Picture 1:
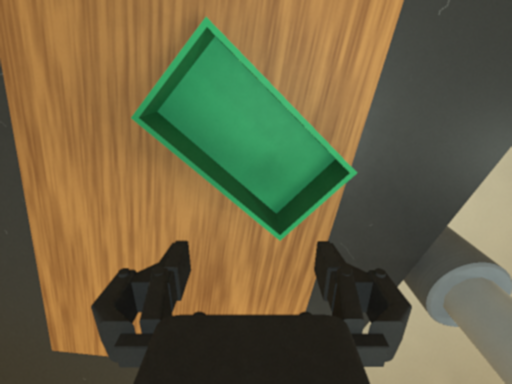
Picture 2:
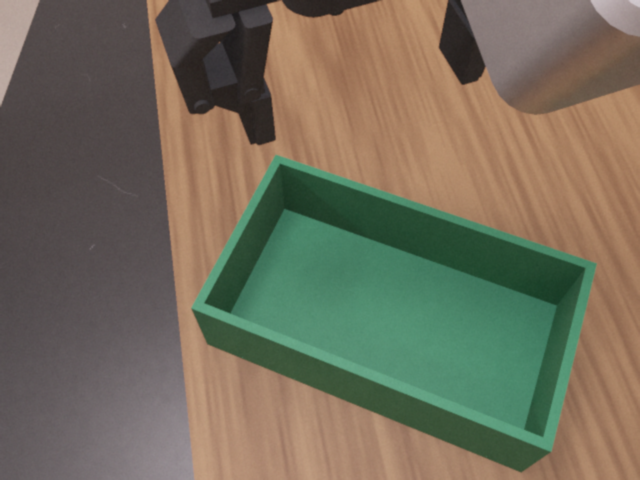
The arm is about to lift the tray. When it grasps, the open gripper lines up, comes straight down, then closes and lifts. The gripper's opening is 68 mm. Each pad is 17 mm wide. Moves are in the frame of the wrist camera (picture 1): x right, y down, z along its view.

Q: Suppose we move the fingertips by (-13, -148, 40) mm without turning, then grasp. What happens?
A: It slips out as the fingers close.

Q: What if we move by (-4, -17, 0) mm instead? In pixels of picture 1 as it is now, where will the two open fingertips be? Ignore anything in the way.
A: (183, 224) and (308, 224)

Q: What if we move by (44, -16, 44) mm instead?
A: (267, 218) and (363, 218)
